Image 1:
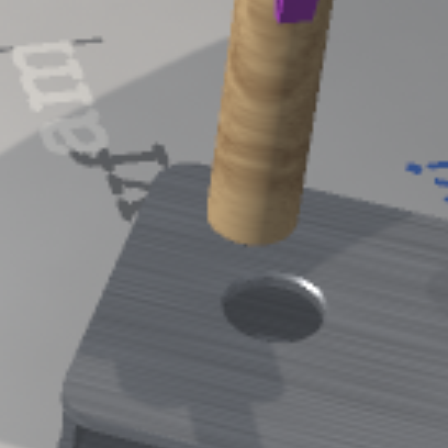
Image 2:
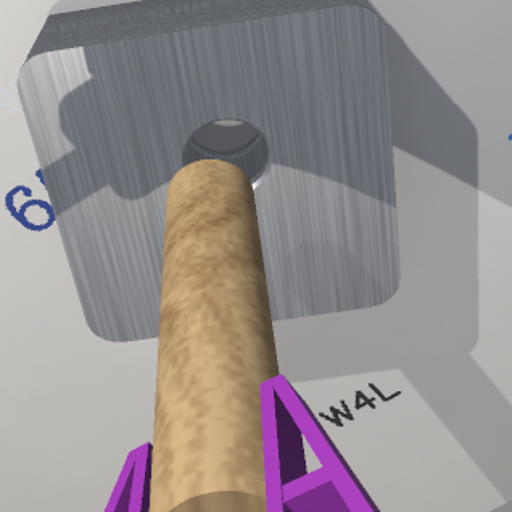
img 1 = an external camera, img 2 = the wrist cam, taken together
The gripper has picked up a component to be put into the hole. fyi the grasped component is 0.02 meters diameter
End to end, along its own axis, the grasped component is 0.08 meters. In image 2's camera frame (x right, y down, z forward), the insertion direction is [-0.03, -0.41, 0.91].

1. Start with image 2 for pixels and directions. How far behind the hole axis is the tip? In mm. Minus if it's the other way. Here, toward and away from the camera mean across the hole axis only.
-7.0
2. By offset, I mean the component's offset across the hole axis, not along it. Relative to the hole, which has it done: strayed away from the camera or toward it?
toward
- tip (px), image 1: (251,219)
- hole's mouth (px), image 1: (274,306)
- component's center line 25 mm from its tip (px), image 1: (264,131)
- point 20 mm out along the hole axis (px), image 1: (285,240)
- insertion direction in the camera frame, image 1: [0.01, 0.72, 0.69]
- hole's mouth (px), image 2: (227,158)
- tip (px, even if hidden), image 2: (210,194)
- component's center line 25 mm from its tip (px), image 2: (213,264)
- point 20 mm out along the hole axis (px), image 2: (230,201)
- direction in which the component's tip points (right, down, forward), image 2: [-0.03, -0.41, 0.91]
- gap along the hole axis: 26.9 mm
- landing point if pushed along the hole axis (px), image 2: (207,137)
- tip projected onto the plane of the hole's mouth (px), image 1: (238,310)
